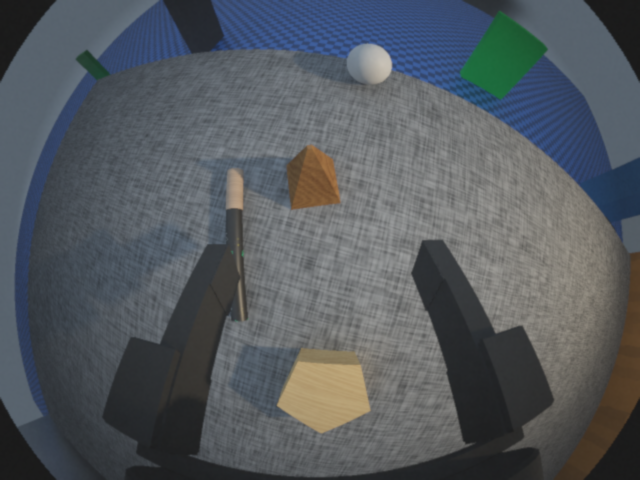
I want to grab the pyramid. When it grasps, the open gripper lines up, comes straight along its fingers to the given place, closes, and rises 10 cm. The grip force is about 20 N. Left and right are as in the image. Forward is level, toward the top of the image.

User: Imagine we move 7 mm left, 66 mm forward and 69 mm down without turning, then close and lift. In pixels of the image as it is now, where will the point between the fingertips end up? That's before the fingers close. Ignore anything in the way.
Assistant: (314, 180)

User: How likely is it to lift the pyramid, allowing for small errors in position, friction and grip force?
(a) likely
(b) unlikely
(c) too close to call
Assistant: c
